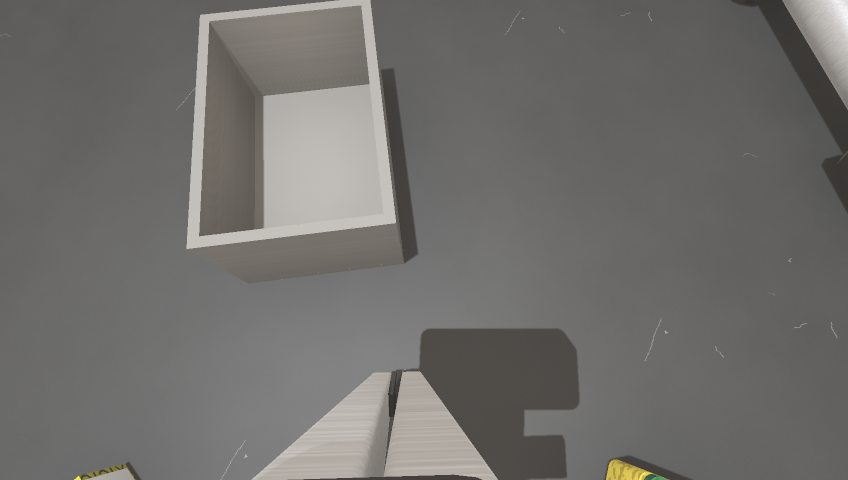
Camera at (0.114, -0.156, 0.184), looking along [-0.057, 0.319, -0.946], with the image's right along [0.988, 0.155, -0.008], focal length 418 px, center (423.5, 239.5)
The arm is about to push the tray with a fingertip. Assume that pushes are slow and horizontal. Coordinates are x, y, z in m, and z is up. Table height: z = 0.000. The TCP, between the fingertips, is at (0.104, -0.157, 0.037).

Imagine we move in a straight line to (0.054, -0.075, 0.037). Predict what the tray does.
It slides along with almost no turn.

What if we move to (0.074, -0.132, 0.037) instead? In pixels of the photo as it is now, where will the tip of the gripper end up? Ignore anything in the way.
(327, 295)

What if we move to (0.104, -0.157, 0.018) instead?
(400, 381)

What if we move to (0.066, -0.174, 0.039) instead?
(270, 418)

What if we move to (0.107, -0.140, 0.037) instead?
(414, 330)

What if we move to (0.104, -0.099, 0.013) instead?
(424, 241)
